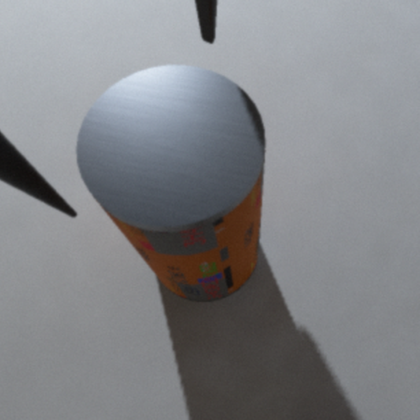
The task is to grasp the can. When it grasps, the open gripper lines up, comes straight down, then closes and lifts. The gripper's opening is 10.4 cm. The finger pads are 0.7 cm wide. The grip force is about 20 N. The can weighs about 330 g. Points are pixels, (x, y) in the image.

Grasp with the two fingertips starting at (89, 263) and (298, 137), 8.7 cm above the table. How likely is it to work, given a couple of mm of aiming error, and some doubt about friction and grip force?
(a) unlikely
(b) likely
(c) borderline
b
